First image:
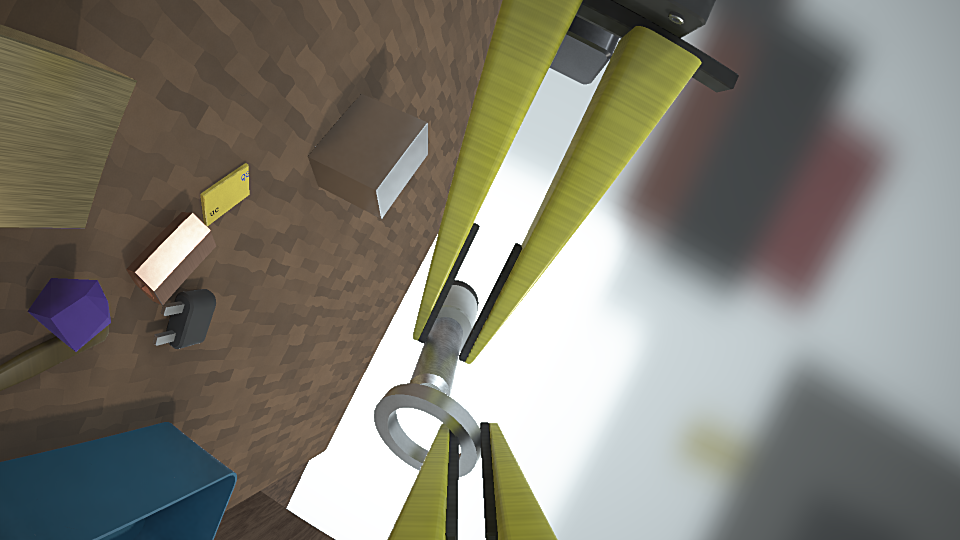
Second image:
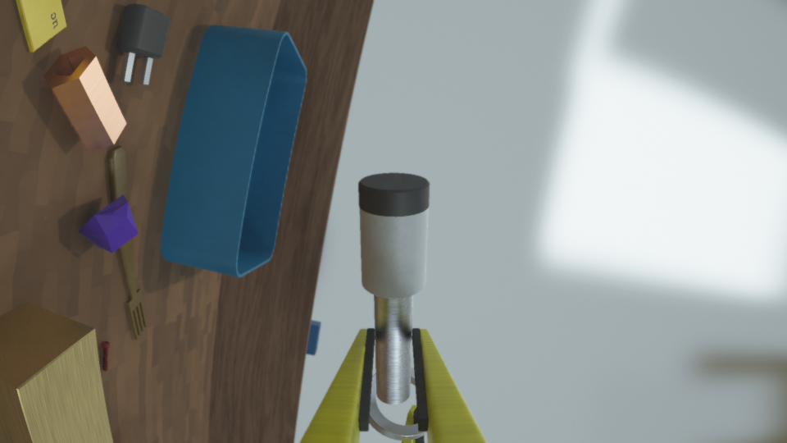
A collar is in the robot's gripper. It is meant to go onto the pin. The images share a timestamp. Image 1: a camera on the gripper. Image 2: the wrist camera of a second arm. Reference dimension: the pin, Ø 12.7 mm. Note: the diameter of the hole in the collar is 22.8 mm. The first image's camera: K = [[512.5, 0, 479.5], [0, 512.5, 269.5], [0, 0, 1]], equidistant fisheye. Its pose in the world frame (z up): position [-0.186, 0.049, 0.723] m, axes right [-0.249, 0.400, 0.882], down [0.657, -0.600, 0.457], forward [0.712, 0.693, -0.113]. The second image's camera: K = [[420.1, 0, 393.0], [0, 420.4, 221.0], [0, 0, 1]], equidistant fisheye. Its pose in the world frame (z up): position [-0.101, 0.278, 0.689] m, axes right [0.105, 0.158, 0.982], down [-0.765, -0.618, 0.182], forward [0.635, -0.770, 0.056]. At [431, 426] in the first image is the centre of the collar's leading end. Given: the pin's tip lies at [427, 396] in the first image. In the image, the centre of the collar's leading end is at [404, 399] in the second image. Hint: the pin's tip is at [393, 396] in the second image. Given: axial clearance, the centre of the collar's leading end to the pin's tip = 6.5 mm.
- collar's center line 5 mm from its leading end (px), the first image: [423, 438]
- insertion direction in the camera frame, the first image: [0.05, -0.27, 0.96]
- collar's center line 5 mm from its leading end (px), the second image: [401, 404]
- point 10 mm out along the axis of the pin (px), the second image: [393, 414]
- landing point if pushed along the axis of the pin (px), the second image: [404, 387]
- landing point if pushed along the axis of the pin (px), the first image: [434, 415]
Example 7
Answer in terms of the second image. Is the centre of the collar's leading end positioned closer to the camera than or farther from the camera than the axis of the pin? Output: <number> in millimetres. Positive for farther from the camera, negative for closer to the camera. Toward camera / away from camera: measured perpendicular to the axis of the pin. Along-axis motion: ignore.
5.1
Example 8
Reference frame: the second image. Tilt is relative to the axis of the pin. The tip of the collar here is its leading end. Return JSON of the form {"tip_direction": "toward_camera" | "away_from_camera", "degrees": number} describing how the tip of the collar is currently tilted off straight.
{"tip_direction": "toward_camera", "degrees": 20}
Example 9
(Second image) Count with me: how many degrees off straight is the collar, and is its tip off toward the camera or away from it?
20 degrees, toward the camera.
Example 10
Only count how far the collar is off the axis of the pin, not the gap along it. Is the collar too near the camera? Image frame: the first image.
No
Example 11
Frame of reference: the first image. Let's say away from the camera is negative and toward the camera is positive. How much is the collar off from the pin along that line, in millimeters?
-5.7 mm
